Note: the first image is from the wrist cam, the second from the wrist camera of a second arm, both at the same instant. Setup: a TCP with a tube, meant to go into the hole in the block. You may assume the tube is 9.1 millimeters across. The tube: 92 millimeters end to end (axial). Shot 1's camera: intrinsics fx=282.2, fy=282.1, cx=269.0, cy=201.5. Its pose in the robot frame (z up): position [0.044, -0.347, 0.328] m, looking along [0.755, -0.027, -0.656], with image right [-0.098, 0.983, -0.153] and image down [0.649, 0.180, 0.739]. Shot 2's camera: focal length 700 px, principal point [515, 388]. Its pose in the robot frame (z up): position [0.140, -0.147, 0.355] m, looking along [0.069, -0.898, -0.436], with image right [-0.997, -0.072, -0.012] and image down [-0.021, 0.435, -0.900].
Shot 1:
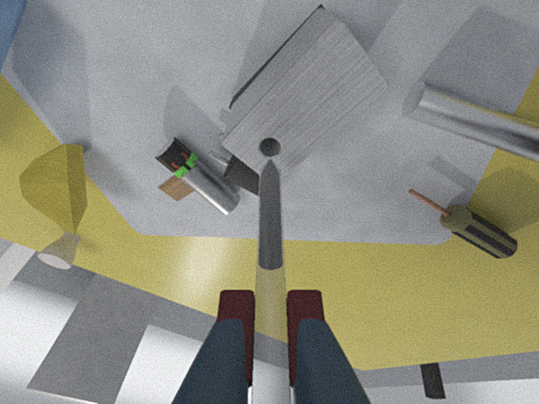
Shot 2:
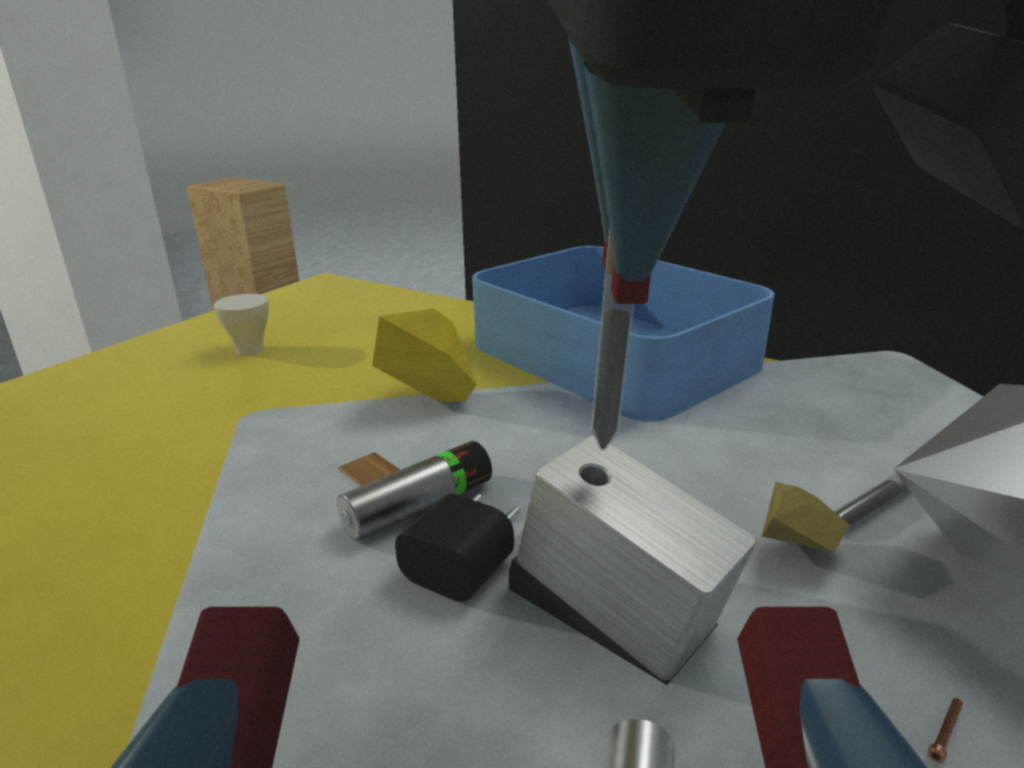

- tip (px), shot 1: [270, 160]
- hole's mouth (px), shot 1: [270, 148]
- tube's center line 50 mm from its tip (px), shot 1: [270, 260]
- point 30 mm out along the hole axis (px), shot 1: [270, 185]
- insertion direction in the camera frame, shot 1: [0.00, -0.63, 0.78]
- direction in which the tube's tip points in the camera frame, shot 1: [0.00, -0.74, 0.68]
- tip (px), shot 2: [602, 448]
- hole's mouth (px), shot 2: [595, 474]
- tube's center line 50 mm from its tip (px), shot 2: [616, 318]
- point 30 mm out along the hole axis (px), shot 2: [615, 405]
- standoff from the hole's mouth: 11.6 mm
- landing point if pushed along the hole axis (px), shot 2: [595, 474]
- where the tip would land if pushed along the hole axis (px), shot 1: [270, 148]
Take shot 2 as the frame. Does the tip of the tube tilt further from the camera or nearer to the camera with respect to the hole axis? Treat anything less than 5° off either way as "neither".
neither
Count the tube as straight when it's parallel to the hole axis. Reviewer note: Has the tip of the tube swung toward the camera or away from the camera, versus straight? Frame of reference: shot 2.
The tip has swung 2° away from the camera.
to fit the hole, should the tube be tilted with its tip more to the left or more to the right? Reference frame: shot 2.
left
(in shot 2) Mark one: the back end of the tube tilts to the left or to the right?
left
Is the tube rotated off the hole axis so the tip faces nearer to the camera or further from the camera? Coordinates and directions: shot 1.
nearer
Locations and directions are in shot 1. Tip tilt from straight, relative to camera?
8° toward the camera.
